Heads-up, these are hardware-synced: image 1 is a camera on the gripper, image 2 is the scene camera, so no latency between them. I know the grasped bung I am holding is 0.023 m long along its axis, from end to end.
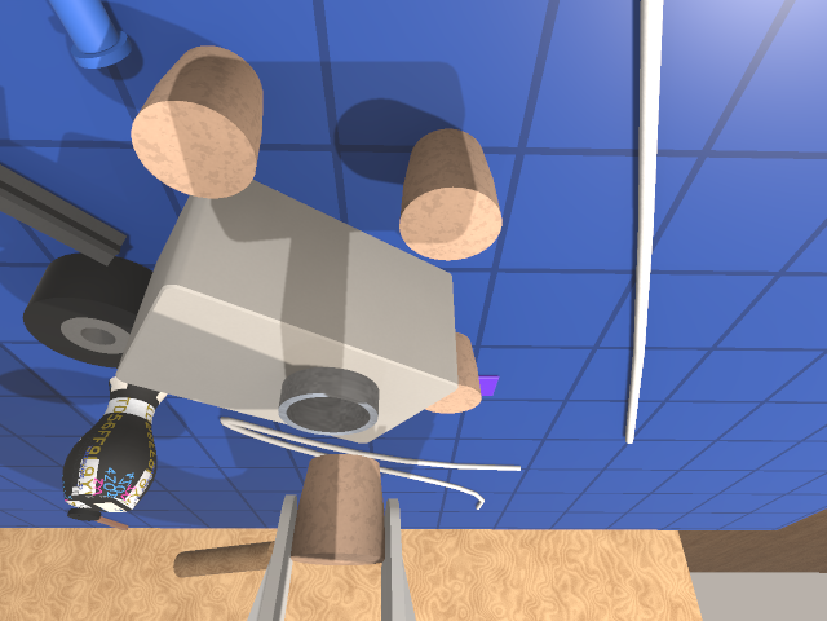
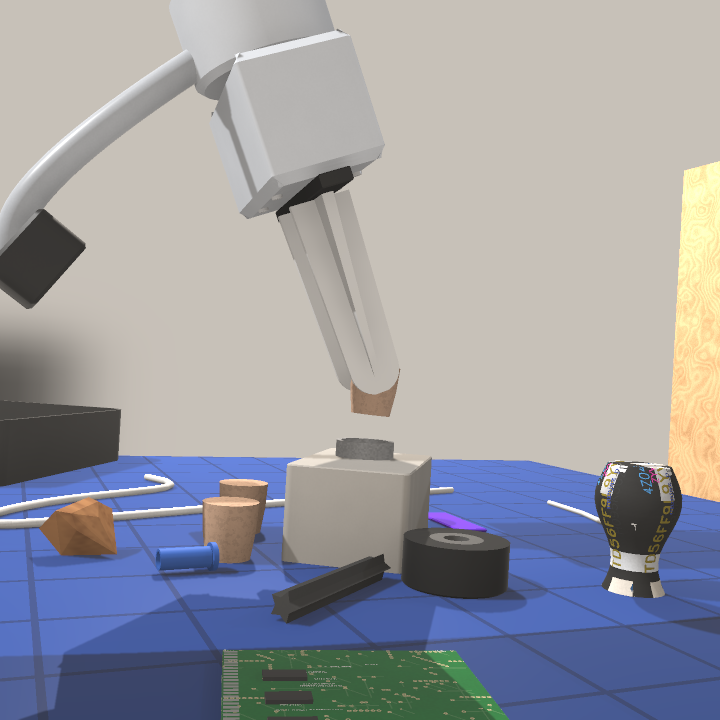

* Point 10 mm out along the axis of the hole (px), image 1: (325,451)
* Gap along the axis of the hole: 12 mm
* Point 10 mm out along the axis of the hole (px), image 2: (366,419)
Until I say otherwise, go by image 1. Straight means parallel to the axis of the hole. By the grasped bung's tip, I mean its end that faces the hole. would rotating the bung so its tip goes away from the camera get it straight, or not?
yes
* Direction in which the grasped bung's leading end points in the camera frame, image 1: [0.00, -0.85, 0.53]
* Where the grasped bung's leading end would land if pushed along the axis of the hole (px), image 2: (368,439)
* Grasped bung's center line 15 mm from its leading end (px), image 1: (340,523)
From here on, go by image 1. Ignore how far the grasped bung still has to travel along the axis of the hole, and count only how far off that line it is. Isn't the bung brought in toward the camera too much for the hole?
No
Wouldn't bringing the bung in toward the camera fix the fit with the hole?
Yes
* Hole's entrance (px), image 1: (328,415)
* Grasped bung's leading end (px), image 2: (370,414)
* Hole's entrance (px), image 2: (365,440)
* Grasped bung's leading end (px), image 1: (344,464)
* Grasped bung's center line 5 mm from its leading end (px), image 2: (371,403)
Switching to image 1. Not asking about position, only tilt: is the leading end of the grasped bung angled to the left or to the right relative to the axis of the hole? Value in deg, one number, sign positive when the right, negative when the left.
0
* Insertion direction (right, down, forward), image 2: [-0.06, 1.00, -0.01]
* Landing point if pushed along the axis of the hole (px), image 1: (347,421)
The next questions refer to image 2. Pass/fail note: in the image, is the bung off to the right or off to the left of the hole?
Off to the right
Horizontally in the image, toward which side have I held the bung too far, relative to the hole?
The right.
